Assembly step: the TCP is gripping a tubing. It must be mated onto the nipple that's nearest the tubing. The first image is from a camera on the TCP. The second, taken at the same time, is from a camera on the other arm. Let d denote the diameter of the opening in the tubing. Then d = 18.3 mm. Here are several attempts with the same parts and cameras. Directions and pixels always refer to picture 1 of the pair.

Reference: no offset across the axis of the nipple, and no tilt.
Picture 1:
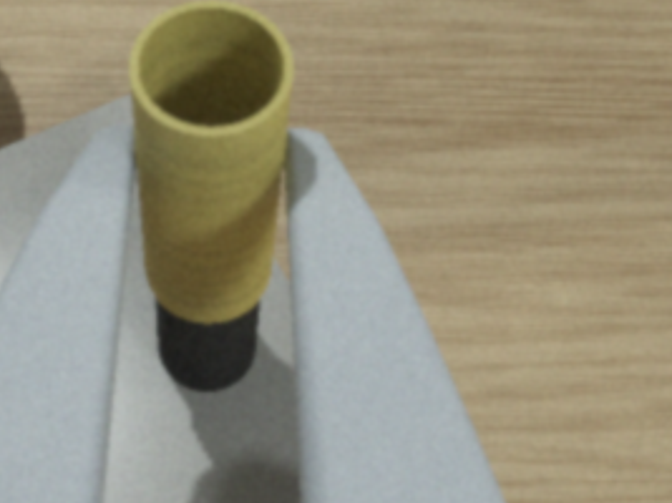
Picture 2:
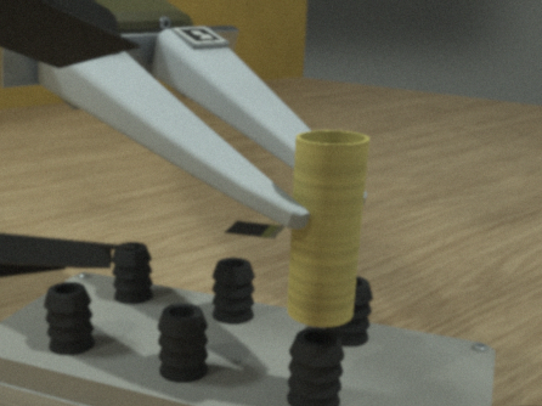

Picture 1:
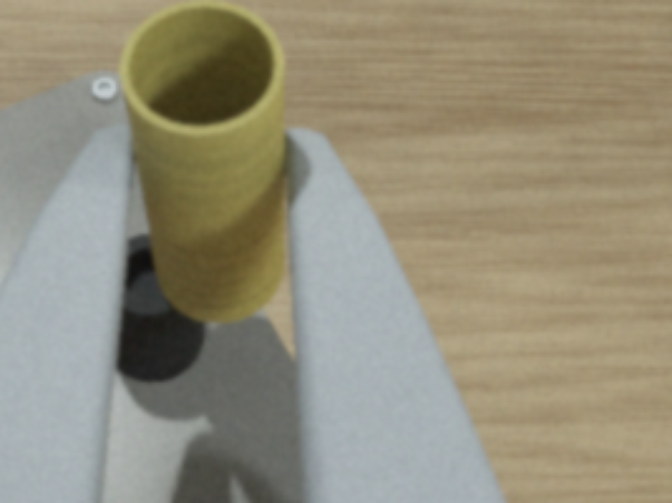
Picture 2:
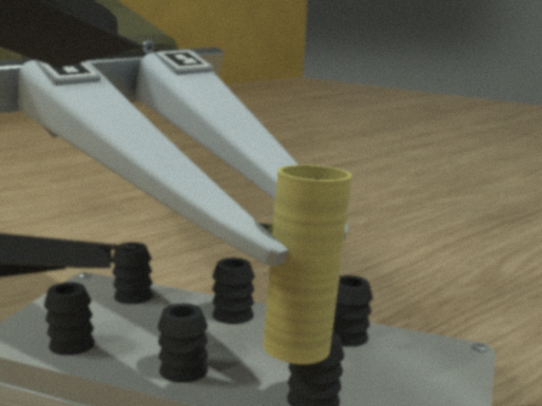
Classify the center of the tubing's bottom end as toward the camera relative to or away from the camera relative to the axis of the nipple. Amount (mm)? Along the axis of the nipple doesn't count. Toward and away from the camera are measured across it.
Away, 1.0 mm

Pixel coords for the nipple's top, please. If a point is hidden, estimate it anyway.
[149, 272]

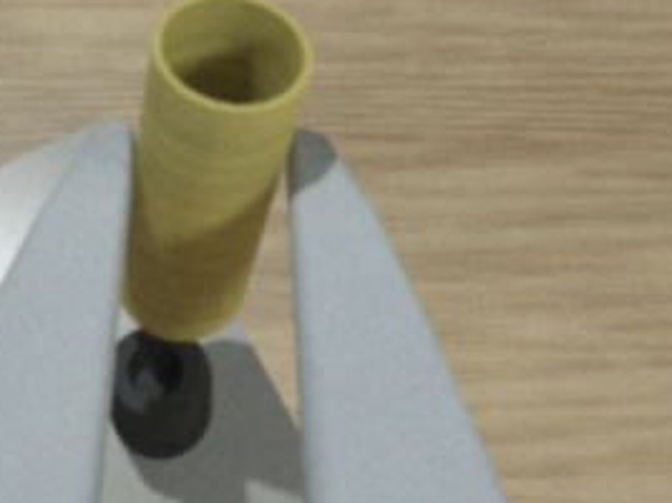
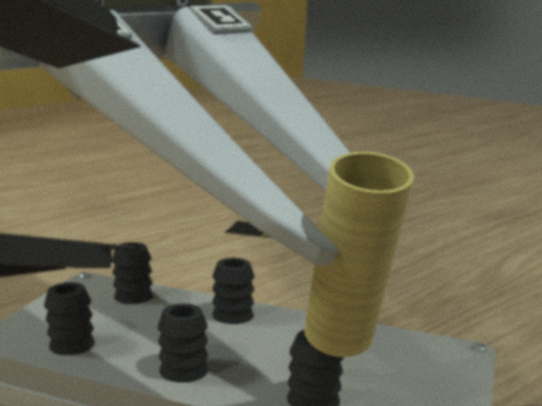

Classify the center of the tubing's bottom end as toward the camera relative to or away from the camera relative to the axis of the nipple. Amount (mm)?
Away, 10.7 mm

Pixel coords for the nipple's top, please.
[155, 369]
